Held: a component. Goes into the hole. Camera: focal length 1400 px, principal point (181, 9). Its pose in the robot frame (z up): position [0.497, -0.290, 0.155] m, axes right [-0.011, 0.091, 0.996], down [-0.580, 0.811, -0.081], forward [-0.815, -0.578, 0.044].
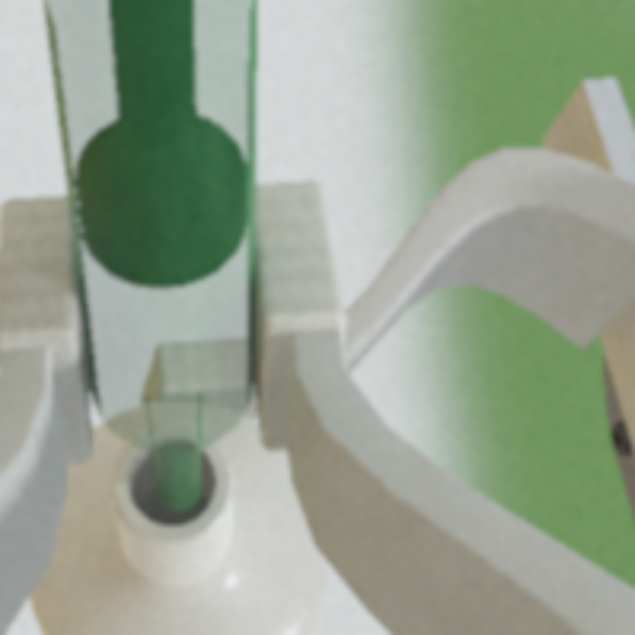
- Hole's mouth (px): (172, 481)
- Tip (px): (178, 491)
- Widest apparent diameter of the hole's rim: 90 px
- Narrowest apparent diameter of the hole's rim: 88 px
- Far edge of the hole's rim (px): (169, 437)
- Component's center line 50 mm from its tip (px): (159, 149)
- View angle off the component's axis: 29 degrees
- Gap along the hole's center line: 0.6 mm
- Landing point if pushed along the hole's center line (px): (179, 493)

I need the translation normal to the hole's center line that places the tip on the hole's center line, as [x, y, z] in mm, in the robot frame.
[0.0, -1.2, -0.6]

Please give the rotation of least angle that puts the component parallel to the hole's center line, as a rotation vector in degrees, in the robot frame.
[0, 1, 13]

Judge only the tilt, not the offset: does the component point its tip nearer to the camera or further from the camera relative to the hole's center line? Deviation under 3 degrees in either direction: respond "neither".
Nearer

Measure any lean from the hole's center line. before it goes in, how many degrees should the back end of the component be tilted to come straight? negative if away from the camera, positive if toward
+13°

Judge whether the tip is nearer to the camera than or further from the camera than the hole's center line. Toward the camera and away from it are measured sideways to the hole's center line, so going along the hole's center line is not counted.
Nearer

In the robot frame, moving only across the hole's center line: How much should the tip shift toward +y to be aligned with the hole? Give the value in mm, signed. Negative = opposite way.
-1.2
